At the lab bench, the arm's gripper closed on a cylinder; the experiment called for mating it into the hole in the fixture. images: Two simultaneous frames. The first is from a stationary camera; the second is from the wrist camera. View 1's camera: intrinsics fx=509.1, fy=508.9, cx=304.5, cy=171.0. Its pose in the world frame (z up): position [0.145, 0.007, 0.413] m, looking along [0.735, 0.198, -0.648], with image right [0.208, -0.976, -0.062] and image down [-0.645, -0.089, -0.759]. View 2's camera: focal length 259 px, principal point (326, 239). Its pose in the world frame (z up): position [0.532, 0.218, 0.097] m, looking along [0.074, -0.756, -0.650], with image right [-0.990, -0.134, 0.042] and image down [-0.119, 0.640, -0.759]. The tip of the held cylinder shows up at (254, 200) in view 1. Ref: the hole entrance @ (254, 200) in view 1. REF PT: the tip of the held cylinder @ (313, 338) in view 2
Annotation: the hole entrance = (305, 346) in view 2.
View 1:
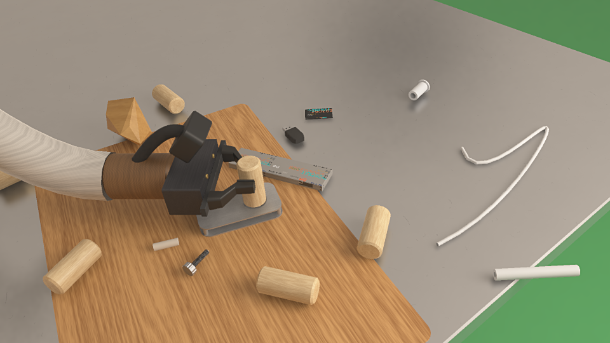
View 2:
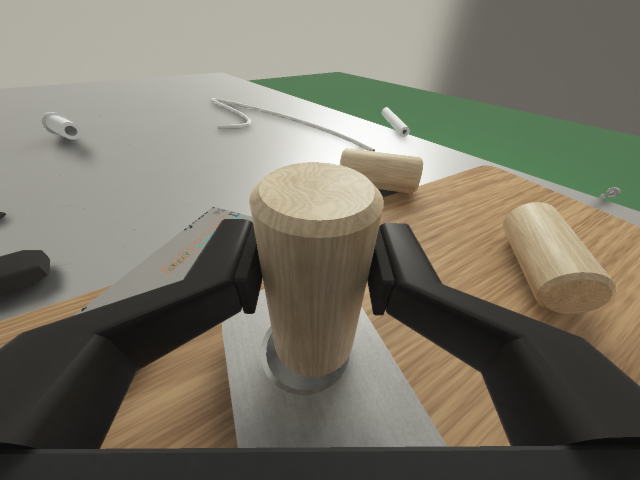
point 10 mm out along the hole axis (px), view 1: (252, 193)
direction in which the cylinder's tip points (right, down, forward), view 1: [0.06, 0.76, 0.65]
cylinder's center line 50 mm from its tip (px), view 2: (316, 216)
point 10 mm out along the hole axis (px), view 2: (305, 330)
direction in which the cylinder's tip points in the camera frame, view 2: [-0.04, 0.76, 0.65]
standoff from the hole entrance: 1.9 mm
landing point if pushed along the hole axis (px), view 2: (313, 341)
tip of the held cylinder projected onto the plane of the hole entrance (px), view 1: (255, 201)
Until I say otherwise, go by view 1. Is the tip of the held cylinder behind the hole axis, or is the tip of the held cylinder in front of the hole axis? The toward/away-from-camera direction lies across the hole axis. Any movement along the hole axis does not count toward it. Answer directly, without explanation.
in front
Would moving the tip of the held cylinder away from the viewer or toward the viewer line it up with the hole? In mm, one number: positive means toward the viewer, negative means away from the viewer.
-3.0
